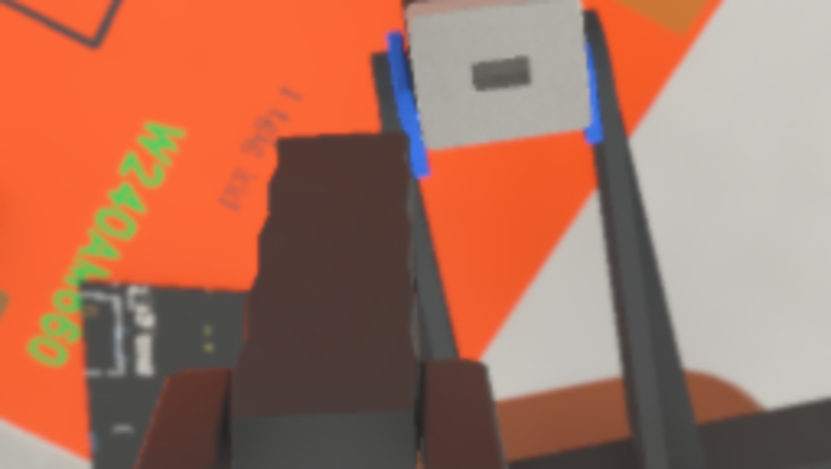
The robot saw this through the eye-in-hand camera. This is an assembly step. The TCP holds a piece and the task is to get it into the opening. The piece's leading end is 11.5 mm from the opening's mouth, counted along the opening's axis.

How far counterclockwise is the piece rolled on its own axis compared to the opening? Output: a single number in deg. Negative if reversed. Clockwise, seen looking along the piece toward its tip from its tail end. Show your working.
Across its tip, its midline runs from (317, 144) to (372, 142)
Matched to the opening, that would run from (317, 147) to (372, 140)
So it's rolled about 5° clockwise
Answer: -5
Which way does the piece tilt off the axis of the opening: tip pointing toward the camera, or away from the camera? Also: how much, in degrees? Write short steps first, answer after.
If it were straight, the piece would be seen about 23° from end-on
It's seen about 23° from end-on
Its tail end leans 23 - 23 = 0°
Answer: 0°
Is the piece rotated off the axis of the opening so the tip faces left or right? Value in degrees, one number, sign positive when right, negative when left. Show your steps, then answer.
Tip at (345, 143)
50 mm back along its center line: (327, 395)
If it were straight, that would be at (358, 394)
The difference has a component of 30.4 px left
At about 12.85 px/mm, that's 30.4 / 12.85 = 2.4 mm
Its tail end leans asin(2.4 / 50) = 3° that way, so its tip points right
Answer: 3
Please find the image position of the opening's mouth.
(502, 74)
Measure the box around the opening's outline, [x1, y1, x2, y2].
[471, 56, 532, 92]
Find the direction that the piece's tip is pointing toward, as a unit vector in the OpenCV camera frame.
[-0.02, -0.28, 0.96]
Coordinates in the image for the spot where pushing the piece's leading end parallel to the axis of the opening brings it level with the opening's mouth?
(342, 106)
